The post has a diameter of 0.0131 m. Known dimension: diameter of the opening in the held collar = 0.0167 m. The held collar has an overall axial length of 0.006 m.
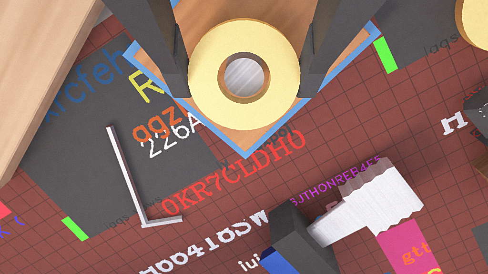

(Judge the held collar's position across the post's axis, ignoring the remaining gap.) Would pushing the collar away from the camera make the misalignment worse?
No
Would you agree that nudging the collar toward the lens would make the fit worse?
Yes
